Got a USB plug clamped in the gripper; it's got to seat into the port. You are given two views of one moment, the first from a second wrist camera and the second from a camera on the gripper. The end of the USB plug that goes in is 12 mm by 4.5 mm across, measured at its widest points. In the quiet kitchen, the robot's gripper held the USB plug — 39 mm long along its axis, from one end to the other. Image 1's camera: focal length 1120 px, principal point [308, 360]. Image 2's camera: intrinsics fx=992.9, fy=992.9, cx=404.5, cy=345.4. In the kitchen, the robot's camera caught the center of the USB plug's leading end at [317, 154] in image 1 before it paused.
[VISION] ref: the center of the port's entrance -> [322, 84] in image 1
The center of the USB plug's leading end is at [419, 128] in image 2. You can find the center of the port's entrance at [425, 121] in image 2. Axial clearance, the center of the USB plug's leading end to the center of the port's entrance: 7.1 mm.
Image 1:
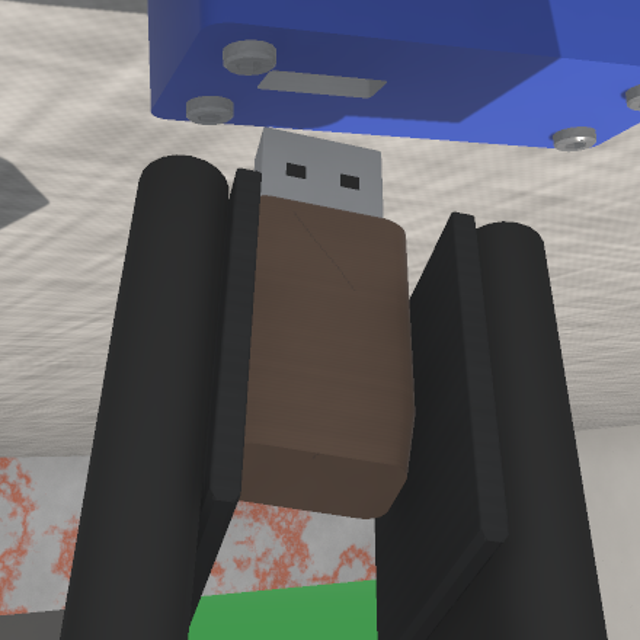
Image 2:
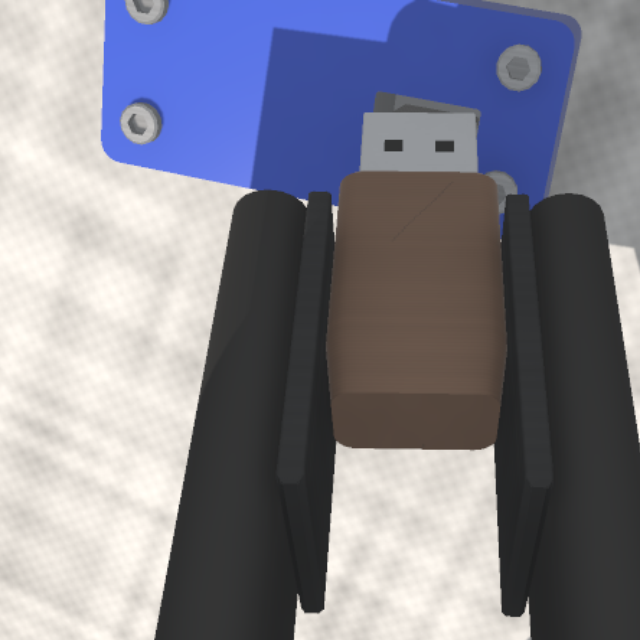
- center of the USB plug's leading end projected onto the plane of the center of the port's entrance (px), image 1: [314, 85]
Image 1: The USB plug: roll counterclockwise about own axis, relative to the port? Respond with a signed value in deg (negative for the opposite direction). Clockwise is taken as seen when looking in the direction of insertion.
5
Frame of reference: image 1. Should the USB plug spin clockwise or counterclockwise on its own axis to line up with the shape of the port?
clockwise
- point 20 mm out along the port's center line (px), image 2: [386, 149]
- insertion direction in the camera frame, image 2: [0.21, -0.34, 0.92]
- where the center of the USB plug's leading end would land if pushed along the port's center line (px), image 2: [431, 119]
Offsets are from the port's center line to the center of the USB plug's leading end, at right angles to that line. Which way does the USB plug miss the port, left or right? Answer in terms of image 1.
left
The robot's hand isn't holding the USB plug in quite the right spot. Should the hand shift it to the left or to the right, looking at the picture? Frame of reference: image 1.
It should shift it to the right.
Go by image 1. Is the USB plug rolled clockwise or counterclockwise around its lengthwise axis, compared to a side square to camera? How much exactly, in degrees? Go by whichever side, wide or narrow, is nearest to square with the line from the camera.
clockwise, 14°
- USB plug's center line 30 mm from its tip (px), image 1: [313, 393]
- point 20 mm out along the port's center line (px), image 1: [332, 280]
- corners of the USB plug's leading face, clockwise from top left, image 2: [363, 110], [475, 111], [473, 145], [364, 143]
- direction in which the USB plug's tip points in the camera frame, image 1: [0.02, -0.78, 0.63]
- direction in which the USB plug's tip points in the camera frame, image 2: [0.02, -0.78, 0.63]
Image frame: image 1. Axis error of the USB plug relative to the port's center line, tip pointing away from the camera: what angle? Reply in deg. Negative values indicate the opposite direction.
32
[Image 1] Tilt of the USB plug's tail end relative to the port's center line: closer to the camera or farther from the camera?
closer
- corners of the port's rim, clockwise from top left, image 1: [270, 70], [388, 81], [369, 98], [255, 88]
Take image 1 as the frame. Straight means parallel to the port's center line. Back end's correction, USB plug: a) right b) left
a
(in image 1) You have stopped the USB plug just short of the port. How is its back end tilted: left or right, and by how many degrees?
Left, 2°
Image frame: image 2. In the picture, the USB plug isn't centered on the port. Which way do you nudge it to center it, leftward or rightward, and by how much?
Leftward, 0.7 mm
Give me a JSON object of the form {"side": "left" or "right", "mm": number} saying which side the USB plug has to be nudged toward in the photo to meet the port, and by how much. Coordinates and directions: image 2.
{"side": "left", "mm": 0.7}
